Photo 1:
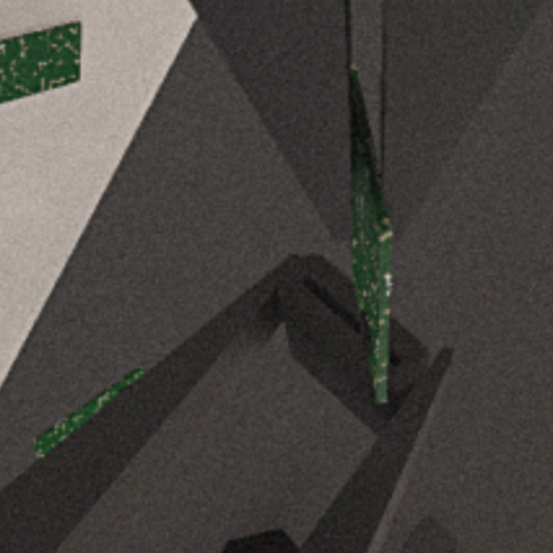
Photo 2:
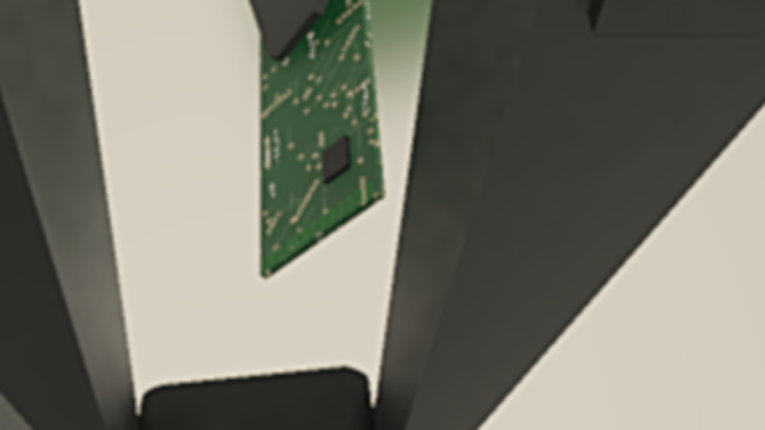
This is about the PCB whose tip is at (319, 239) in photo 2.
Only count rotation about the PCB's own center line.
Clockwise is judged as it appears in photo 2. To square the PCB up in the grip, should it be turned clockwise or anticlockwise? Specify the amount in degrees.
anticlockwise, 10°
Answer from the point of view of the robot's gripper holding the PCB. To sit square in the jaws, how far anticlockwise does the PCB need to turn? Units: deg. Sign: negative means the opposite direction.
-10
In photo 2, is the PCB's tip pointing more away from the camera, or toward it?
toward
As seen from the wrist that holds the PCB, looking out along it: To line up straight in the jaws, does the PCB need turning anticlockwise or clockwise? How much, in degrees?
clockwise, 10°
